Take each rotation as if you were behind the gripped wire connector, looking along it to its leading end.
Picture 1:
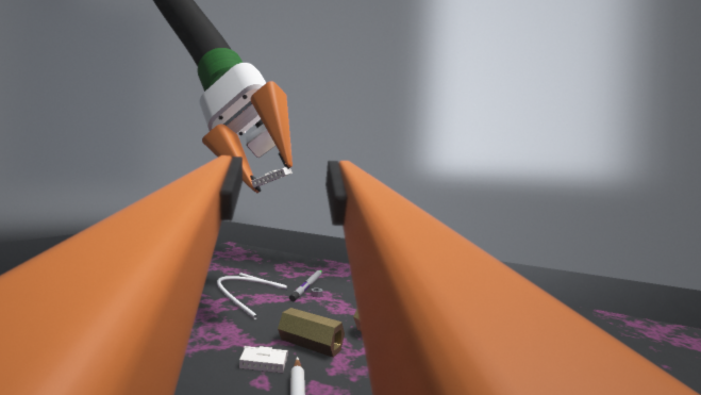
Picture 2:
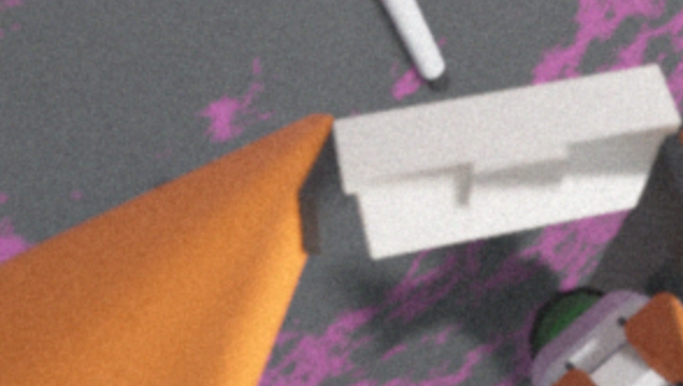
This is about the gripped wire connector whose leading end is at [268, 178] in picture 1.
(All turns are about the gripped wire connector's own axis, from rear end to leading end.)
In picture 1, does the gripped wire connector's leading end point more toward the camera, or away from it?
toward
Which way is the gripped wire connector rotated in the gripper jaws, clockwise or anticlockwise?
anticlockwise
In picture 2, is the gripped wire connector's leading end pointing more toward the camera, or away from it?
away
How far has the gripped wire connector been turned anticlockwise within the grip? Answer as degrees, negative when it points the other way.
16
